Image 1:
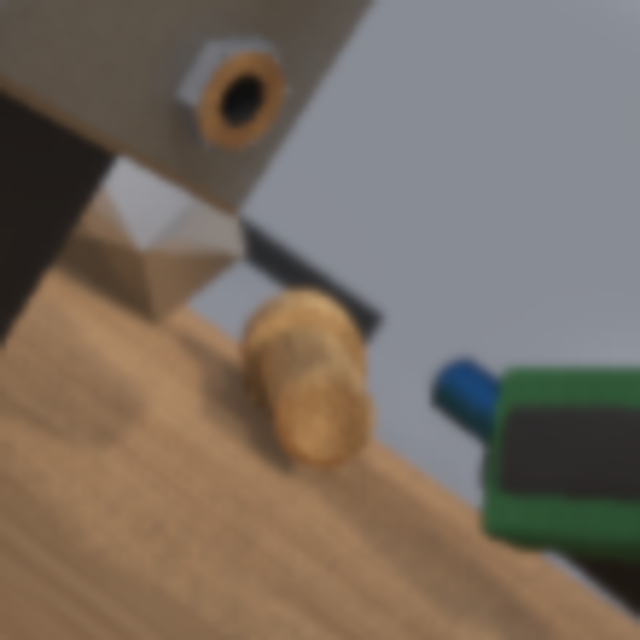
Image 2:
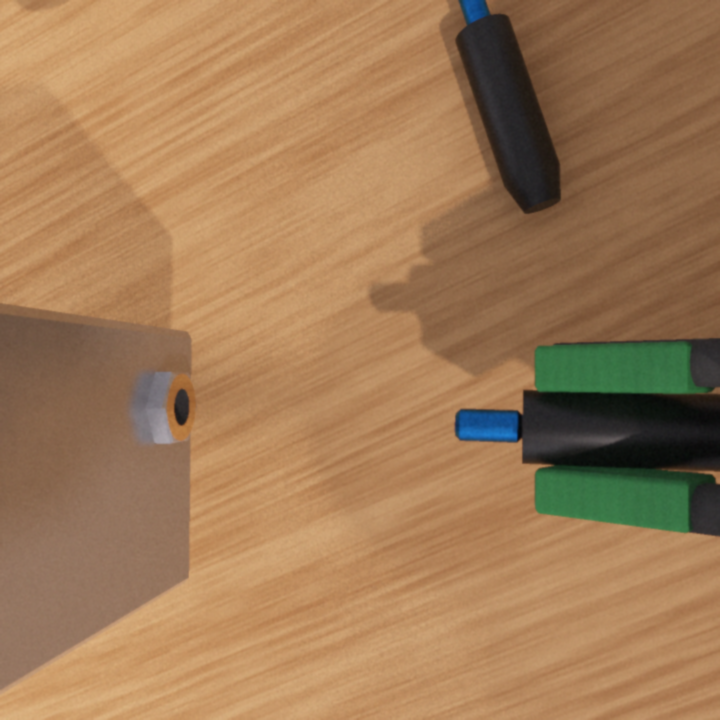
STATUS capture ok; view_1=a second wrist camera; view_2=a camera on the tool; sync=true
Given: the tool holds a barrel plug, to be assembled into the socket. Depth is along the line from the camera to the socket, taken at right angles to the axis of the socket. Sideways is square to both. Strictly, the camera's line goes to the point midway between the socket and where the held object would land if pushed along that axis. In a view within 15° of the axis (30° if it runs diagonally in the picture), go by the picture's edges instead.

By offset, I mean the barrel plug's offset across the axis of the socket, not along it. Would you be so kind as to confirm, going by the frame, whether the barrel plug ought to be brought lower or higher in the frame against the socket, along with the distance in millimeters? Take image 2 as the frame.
Higher, 2.3 mm
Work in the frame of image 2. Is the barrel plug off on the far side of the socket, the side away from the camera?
Yes
